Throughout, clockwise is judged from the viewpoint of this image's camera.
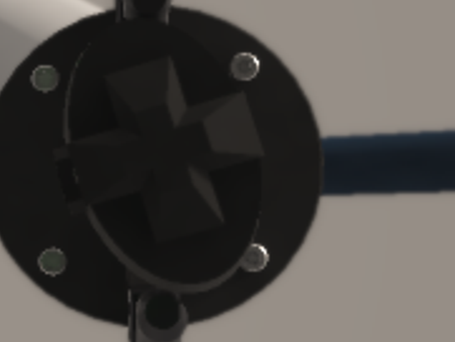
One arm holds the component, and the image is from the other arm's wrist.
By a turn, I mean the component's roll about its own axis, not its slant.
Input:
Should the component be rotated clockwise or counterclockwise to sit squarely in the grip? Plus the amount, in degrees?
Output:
15 deg clockwise
